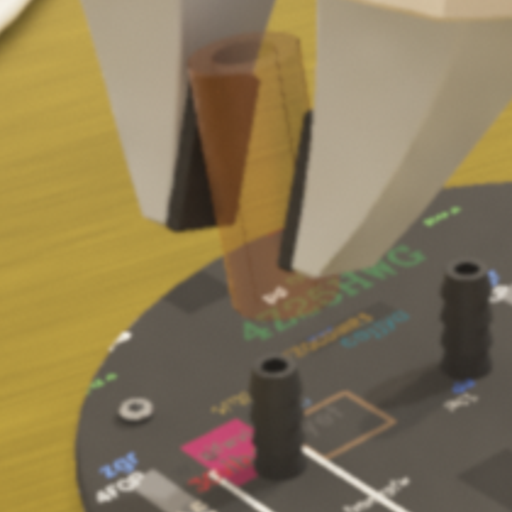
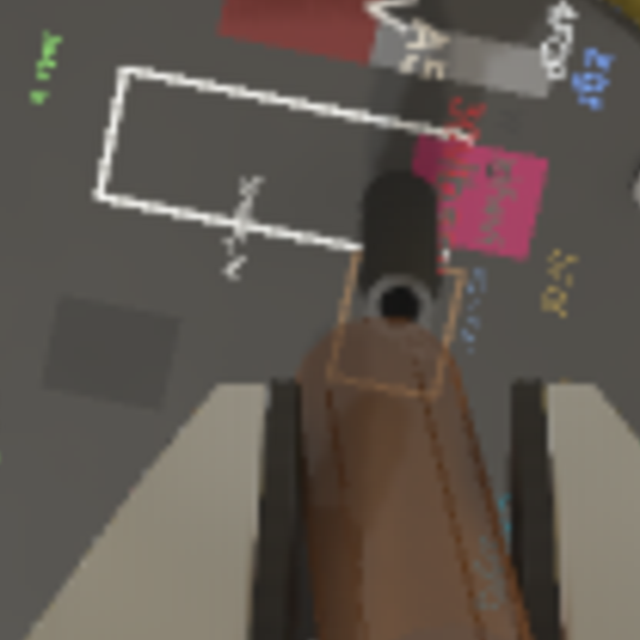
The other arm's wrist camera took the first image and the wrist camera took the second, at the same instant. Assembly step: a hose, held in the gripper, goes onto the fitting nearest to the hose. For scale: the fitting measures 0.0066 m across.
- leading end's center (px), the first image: (286, 296)
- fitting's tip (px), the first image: (274, 365)
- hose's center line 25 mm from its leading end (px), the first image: (250, 93)
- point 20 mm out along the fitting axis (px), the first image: (265, 216)
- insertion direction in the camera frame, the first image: [0.11, 0.83, 0.55]
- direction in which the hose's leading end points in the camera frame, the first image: [0.21, 0.87, 0.45]
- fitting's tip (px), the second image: (399, 306)
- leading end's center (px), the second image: (375, 395)
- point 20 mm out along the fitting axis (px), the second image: (398, 482)
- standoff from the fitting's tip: 10 mm
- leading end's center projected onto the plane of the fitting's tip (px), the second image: (377, 317)
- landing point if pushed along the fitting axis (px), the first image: (290, 366)

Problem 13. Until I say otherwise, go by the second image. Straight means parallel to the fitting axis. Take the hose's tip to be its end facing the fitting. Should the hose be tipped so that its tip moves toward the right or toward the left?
Its tip should move toward the right.

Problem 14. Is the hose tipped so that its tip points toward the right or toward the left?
Its tip points toward the left.
